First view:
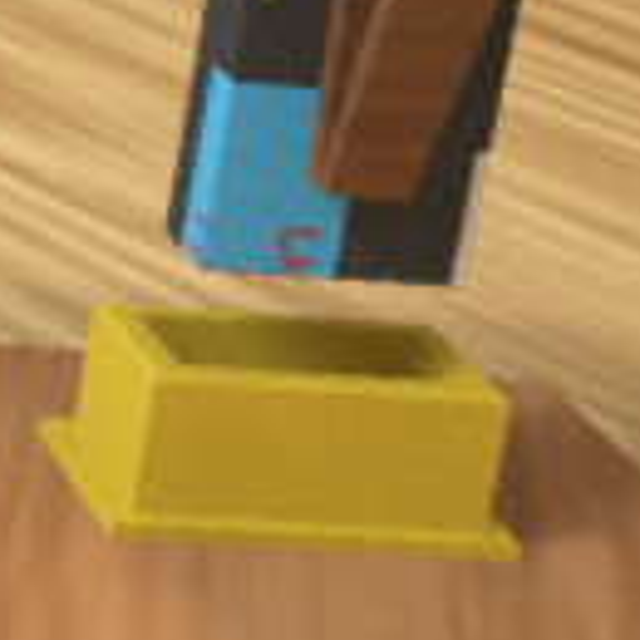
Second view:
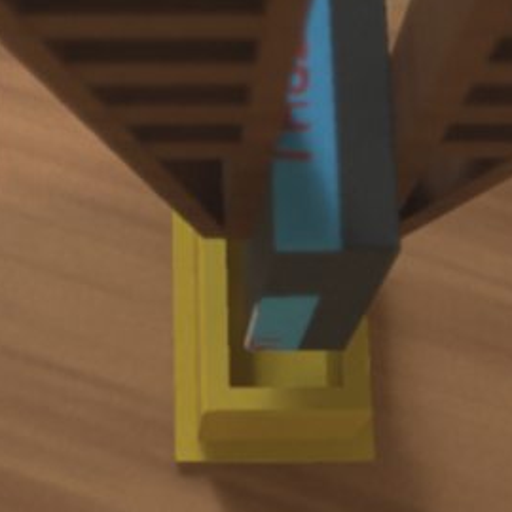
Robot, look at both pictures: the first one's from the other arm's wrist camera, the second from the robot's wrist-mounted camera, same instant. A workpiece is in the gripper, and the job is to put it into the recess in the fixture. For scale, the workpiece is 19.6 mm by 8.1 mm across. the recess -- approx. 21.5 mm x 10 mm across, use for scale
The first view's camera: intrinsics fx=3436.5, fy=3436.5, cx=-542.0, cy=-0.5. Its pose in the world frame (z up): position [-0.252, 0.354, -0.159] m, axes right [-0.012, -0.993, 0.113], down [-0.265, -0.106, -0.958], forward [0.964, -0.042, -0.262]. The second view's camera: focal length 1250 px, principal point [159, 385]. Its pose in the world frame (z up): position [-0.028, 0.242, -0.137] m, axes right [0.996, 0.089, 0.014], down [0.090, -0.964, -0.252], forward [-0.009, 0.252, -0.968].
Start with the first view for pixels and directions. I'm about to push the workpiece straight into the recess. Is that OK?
Yes. It's lined up and straight, so guide it straight in.
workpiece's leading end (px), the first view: [311, 260]
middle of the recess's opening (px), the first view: [299, 348]
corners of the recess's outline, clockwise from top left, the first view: [136, 313], [414, 332], [467, 384], [178, 364]
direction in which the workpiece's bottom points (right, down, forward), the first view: [-0.11, 0.96, 0.26]
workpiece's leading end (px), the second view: [290, 239]
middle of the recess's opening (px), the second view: [282, 270]
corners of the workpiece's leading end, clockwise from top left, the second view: [239, 132], [333, 132], [344, 351], [245, 351]
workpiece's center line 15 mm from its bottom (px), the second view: [314, 164]
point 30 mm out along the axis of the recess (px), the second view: [331, 115]
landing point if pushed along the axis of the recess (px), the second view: [282, 267]
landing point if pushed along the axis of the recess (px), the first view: [295, 347]
